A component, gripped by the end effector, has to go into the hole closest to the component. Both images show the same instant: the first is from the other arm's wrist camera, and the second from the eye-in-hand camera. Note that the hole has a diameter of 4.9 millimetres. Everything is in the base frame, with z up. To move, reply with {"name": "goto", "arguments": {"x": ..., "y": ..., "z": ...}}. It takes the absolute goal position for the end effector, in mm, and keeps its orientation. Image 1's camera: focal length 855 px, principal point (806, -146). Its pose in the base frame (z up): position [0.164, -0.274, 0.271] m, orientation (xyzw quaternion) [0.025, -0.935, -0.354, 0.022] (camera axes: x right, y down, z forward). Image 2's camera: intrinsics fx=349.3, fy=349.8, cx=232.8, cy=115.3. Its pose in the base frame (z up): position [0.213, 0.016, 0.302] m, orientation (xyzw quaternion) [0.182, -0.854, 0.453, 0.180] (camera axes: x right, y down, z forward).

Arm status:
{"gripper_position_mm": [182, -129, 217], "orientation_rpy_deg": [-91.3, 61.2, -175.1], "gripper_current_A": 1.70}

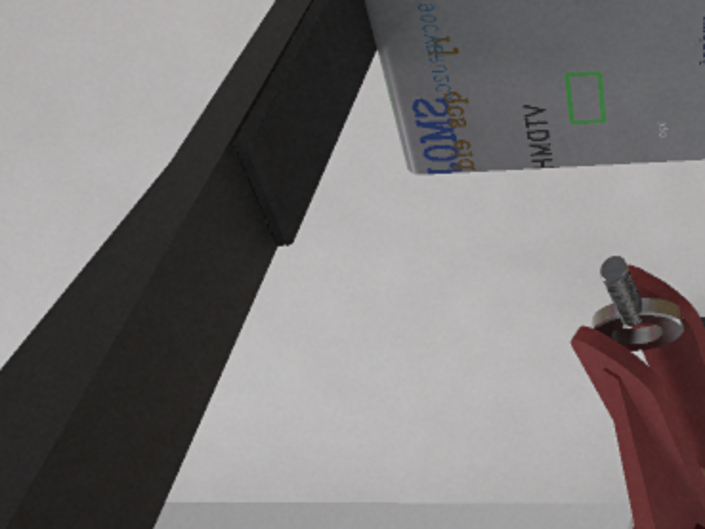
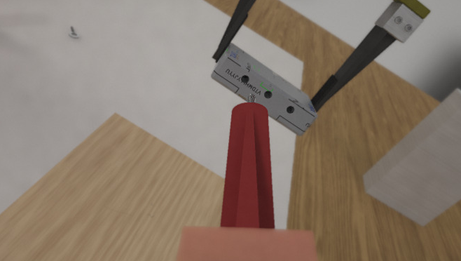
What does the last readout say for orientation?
[-91.3, 61.2, -175.1]
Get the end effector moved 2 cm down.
{"name": "goto", "arguments": {"x": 182, "y": -129, "z": 197}}
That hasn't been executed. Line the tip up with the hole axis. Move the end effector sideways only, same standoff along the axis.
{"name": "goto", "arguments": {"x": 186, "y": -129, "z": 217}}
